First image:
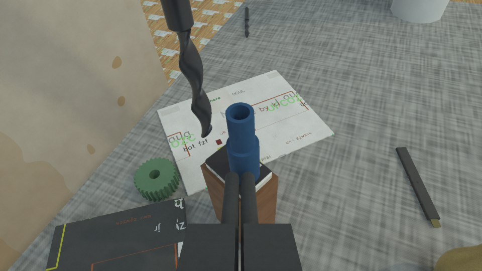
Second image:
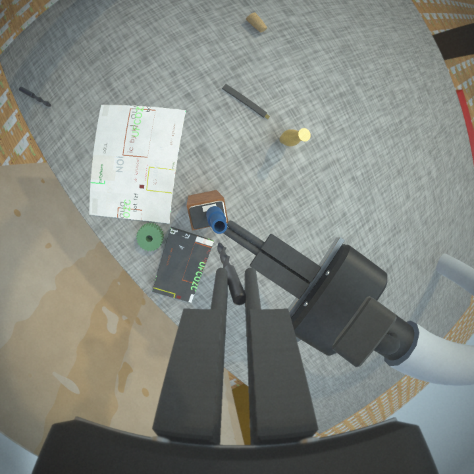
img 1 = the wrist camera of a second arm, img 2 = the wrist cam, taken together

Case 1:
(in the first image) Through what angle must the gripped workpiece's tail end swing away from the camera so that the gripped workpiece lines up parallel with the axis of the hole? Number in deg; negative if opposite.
0
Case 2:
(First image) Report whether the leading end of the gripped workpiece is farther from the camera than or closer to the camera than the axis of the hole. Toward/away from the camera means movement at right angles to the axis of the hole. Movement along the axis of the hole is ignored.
closer
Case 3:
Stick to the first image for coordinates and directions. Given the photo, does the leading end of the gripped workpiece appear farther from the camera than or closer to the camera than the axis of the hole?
closer
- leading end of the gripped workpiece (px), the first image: [206, 131]
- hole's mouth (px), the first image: [239, 112]
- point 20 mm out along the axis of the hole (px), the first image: [236, 75]
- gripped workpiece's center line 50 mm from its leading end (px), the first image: [178, 15]
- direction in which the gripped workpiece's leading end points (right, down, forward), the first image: [0.06, 0.64, 0.76]
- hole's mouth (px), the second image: [219, 226]
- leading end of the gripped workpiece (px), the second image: [221, 246]
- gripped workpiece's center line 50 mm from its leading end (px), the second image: [230, 271]
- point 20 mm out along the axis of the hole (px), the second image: [222, 233]
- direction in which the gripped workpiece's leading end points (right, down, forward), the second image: [-0.18, -0.30, 0.94]
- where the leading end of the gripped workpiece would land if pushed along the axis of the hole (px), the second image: [221, 246]
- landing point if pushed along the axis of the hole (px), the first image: [206, 131]
